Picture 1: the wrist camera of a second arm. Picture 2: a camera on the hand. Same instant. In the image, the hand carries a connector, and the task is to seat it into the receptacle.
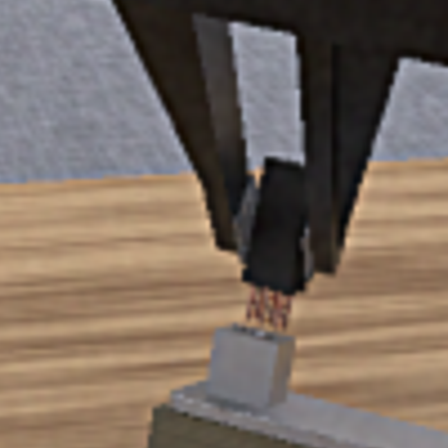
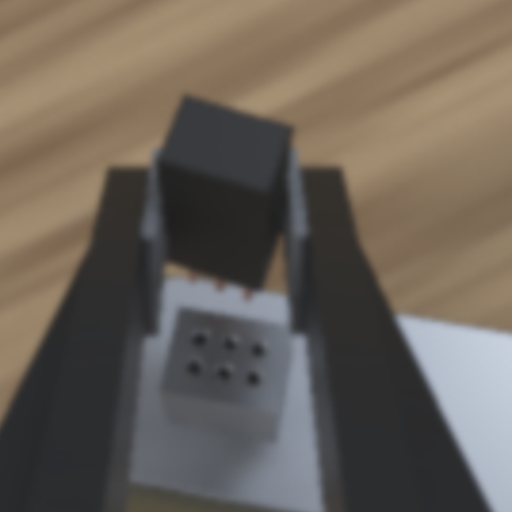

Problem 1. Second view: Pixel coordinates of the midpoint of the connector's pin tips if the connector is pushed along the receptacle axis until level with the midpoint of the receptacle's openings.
(225, 275)

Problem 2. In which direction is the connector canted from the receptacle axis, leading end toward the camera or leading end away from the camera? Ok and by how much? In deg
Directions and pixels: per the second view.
1° away

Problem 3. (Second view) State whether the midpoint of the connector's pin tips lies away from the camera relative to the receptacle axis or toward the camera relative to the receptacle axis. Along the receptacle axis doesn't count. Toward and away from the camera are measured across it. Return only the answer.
away

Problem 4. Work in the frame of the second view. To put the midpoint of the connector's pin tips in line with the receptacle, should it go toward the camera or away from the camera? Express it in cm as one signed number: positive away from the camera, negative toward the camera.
-1.0

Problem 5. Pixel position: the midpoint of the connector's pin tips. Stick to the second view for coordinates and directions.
(225, 274)

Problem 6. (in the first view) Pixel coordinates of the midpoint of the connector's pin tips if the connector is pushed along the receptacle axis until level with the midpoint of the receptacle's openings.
(265, 325)

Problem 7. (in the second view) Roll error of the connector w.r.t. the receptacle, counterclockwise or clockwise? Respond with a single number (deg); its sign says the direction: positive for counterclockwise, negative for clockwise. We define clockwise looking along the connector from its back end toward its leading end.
-7

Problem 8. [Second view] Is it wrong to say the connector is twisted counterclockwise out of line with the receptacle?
Yes

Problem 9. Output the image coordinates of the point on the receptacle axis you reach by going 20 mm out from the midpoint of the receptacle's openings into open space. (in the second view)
(220, 295)

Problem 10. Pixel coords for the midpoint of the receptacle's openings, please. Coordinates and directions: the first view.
(256, 333)

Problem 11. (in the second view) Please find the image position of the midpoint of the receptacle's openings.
(226, 357)

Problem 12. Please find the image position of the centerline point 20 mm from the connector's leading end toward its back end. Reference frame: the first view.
(284, 231)

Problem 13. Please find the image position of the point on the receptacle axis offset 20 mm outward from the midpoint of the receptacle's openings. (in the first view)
(272, 236)

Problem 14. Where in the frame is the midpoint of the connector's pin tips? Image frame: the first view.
(265, 324)

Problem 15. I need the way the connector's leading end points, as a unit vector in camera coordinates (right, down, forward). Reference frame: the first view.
[-0.20, 0.95, 0.26]

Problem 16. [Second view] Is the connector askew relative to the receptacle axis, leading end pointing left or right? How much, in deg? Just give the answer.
2° left

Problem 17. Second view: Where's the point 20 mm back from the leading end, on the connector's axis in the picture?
(225, 204)

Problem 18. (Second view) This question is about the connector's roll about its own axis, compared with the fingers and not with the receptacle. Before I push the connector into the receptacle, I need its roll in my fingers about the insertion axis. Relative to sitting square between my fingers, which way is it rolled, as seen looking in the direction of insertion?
Clockwise

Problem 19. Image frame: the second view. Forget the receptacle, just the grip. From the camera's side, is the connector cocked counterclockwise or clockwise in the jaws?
clockwise
